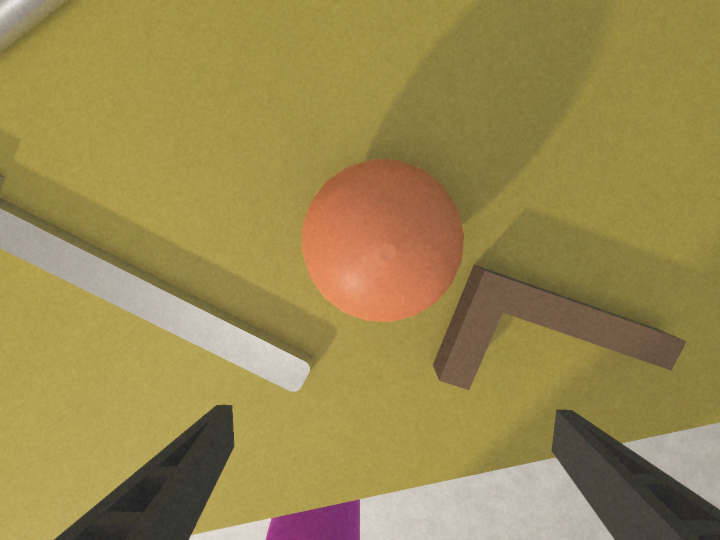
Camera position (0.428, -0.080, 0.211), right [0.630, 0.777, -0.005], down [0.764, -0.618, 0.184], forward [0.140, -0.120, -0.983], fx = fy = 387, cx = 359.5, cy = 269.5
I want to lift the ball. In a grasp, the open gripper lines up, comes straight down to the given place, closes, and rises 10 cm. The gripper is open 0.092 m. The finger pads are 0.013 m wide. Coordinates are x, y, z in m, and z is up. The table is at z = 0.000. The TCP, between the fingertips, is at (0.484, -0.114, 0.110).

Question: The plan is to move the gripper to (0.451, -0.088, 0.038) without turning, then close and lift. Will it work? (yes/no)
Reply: yes

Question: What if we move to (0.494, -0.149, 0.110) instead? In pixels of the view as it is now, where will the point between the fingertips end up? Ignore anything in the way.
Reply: (324, 518)

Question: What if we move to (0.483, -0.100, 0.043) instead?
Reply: (403, 323)

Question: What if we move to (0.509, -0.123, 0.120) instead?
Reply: (425, 534)
